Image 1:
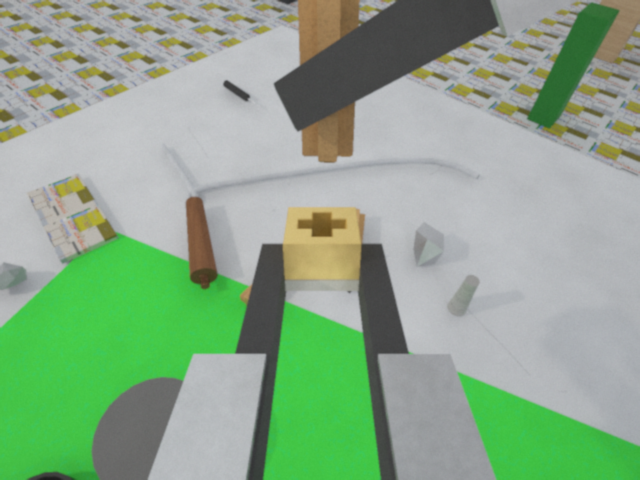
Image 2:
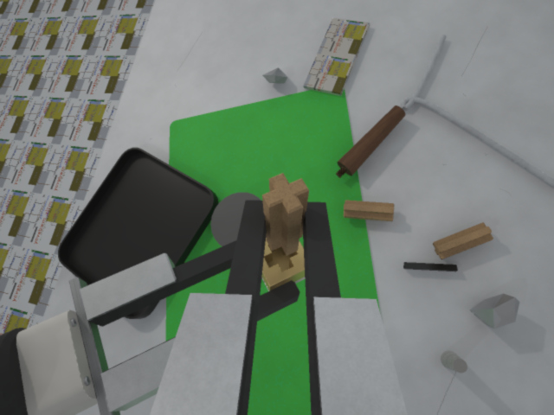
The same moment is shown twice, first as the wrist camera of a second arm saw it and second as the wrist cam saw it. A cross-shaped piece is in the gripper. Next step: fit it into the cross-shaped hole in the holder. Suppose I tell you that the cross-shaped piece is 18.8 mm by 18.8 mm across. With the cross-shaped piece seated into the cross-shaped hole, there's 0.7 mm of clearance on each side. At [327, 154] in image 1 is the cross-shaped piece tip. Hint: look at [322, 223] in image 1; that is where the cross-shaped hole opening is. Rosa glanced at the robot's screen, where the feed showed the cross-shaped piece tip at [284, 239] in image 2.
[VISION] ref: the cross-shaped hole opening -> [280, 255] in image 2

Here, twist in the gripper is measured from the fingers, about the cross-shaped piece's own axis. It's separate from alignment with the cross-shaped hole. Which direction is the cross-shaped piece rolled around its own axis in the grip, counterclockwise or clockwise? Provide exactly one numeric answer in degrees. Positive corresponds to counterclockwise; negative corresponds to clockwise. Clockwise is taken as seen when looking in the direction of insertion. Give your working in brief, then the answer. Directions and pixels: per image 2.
Across its leading end, its midline runs from [270, 245] to [297, 233]
Square in the fingers, that would run from [269, 238] to [299, 239]
So it's rolled about 28° counterclockwise
Answer: 28

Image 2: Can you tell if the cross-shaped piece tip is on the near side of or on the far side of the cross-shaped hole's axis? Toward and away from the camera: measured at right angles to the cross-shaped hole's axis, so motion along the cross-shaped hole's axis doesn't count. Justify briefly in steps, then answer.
Image 2: leading end at [284, 239], cross-shaped hole at [280, 255]
Image 1: leading end at [327, 154], cross-shaped hole at [322, 223]
Let g be the gap along the axis, d the offset away from image 2's camera, and s the offset to the right in image 2
s ≈ 2.0 mm
In image 2 it looks 8.6 mm out along the axis: 0.34 g + 0.94 d - 0.01 s = 8.6
In image 1 it looks 26.0 mm out along the axis: 0.87 g + 0.23 d + 0.44 s = 26.0
Solving: g = 29.2 mm, d = -1.4 mm
Answer: near side

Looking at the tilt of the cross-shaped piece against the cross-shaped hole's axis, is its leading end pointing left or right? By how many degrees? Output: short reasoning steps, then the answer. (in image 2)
Leading end at [284, 239]
50 mm back along its center line: [285, 195]
If it were straight, that would be at [285, 195]
The difference has a component of 0.0 px right
At about 2.35 px/mm, that's 0.0 / 2.35 = 0.0 mm
Its tail end leans asin(0.0 / 50) = 0° that way
Answer: 0°

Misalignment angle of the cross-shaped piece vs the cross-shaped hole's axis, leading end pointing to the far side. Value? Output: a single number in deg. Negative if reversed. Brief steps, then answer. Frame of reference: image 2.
Leading end at [284, 239]
50 mm back along its center line: [285, 195]
If it were straight, that would be at [285, 195]
The difference has a component of 0.0 px to the near side
At about 2.04 px/mm, that's 0.0 / 2.04 = 0.0 mm
Its tail end leans asin(0.0 / 50) = 0° that way
Answer: 0
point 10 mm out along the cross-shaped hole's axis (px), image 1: [322, 201]
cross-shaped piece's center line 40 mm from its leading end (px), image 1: [328, 35]
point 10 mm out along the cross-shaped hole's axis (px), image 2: [280, 249]
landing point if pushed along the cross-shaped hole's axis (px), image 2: [283, 257]
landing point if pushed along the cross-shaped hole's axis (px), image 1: [327, 222]

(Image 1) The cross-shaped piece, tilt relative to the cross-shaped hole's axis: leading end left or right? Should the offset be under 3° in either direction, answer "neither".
neither

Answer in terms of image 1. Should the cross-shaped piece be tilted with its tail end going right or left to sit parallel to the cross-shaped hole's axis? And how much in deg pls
0°
